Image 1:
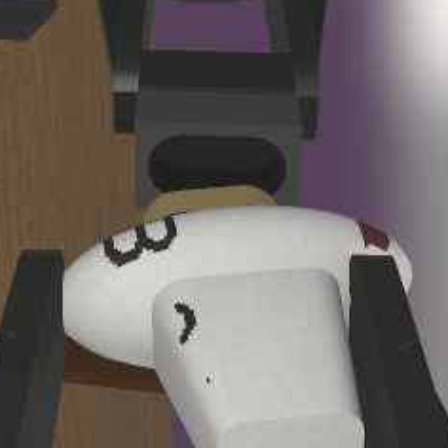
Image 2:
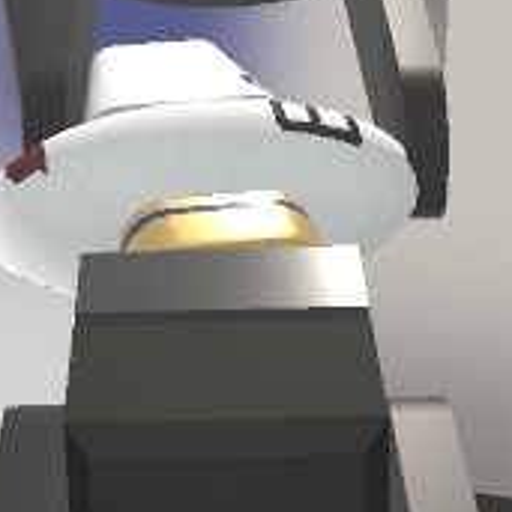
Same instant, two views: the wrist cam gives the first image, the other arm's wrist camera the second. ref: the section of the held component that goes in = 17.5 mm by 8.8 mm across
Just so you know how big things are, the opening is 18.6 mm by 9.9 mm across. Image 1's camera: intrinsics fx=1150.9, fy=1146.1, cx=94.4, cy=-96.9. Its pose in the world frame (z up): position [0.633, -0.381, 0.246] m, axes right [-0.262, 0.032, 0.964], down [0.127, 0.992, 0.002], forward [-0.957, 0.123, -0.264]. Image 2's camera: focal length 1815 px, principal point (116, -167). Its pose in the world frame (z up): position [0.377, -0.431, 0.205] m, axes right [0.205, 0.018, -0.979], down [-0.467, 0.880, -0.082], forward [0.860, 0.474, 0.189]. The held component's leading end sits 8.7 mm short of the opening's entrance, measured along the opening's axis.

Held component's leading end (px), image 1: (209, 216)
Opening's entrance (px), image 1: (216, 168)
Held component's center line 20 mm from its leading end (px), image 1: (243, 318)
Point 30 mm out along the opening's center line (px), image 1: (221, 312)
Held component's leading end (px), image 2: (233, 284)
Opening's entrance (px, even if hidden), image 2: (221, 322)
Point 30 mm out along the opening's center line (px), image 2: (215, 149)
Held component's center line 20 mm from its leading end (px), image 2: (190, 175)
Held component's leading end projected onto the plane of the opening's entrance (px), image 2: (235, 342)
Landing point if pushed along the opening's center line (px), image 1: (208, 180)
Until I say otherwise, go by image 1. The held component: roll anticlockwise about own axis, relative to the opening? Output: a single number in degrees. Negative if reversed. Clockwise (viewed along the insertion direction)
2
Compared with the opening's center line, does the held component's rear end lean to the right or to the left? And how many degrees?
10 degrees right
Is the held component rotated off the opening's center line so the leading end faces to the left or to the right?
Left
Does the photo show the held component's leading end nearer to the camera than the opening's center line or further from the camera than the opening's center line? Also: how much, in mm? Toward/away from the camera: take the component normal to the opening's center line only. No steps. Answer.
2 mm further
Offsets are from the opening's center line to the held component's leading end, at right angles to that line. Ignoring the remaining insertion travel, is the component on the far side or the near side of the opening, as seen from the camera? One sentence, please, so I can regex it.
It is on the far side.
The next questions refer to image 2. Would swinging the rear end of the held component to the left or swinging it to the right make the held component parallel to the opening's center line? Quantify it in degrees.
10 degrees right
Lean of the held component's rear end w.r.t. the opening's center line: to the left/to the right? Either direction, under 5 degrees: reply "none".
Left
